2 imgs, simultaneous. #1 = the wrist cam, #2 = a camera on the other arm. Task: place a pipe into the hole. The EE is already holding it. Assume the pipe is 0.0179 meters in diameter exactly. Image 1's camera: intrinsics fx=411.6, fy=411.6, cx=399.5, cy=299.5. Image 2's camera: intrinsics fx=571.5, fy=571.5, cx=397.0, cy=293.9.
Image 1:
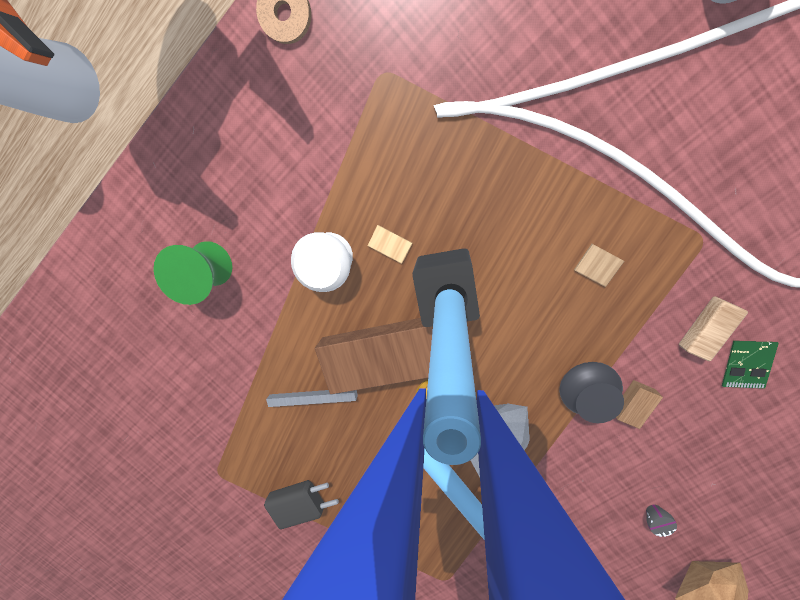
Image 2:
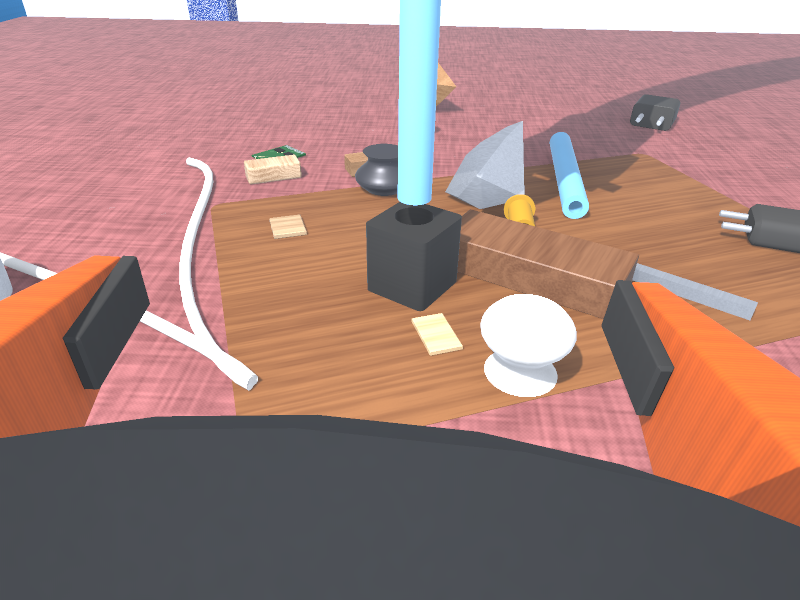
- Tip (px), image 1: [449, 303]
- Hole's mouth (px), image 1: [451, 299]
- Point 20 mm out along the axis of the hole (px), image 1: [451, 309]
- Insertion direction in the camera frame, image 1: [0.11, -0.31, 0.94]
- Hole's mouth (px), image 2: [414, 216]
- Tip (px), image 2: [414, 197]
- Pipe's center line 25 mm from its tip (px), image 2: [415, 152]
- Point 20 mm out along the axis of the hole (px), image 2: [415, 181]
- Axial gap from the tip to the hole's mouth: 0.0114 m
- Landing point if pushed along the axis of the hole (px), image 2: [413, 217]
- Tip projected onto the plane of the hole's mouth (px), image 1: [449, 297]

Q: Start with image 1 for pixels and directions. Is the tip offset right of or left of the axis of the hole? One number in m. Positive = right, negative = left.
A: -0.0009
